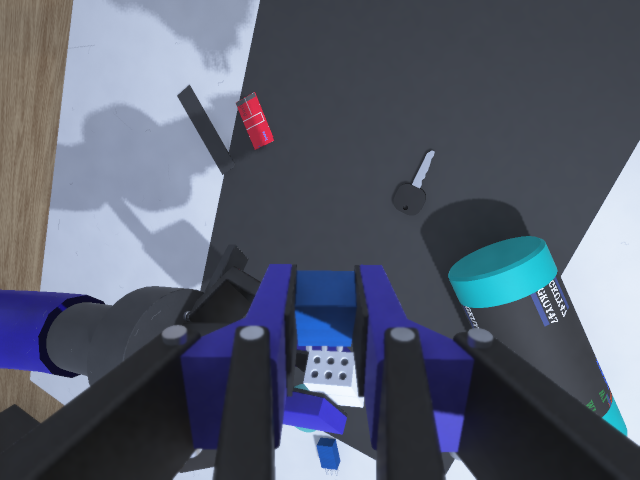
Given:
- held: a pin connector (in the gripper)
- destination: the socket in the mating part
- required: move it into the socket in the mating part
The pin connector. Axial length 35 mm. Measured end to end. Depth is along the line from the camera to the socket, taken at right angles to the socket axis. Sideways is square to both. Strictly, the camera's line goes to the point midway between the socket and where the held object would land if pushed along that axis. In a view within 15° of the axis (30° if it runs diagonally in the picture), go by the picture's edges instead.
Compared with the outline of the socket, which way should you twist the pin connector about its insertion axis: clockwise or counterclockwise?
Twist it clockwise.
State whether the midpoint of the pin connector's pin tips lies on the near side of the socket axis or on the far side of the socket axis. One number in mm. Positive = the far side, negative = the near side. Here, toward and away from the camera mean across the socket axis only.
3.1
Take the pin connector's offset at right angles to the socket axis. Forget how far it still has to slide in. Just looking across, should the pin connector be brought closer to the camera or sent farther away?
closer
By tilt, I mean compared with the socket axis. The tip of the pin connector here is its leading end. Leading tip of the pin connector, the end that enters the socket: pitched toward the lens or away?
Away
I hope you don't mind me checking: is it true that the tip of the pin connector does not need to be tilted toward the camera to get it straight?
No
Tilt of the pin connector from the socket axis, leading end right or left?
Left
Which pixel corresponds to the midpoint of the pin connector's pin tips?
(324, 341)
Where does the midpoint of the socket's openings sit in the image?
(329, 367)
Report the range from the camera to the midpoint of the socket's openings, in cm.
15.1 cm
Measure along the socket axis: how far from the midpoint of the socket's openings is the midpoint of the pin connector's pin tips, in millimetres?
12.1 mm
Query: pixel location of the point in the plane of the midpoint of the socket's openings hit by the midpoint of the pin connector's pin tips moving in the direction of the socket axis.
(332, 356)
